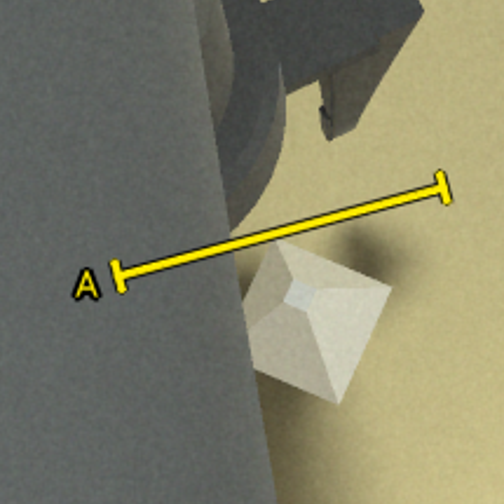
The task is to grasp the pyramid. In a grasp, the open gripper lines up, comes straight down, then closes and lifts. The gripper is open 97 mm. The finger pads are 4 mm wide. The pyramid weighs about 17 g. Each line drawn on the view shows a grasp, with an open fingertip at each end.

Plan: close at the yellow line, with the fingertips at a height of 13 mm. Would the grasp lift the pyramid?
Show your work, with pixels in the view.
Open fingertips: [118, 276] and [443, 187]
Way in: clear.
Between the pads: nothing. They close 5 mm to the side of it.
Answer: No.
